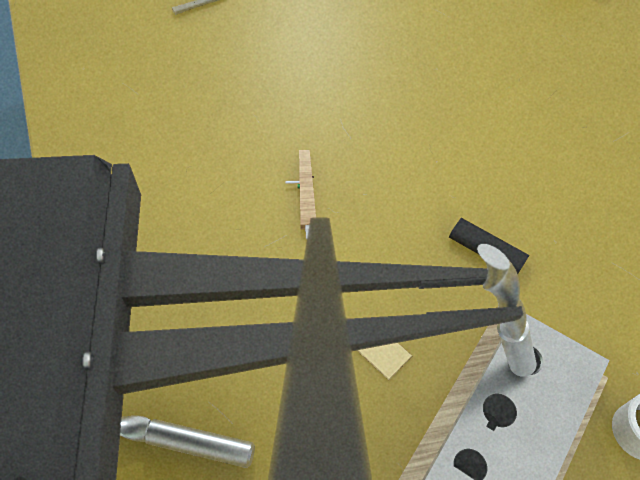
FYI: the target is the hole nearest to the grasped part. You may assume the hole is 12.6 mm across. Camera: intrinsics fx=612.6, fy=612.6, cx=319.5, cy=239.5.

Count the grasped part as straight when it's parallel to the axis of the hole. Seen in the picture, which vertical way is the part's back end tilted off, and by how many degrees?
Down, 3°
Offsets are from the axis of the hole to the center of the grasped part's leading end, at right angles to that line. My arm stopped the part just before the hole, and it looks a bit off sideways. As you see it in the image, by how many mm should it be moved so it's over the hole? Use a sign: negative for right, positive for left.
-3.4 mm
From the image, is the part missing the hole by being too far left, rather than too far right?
Yes
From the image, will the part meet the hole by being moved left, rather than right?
No
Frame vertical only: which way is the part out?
Toward the bottom
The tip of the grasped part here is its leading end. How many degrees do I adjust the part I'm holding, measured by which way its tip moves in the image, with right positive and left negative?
-21°
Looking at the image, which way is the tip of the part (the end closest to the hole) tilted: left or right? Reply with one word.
right
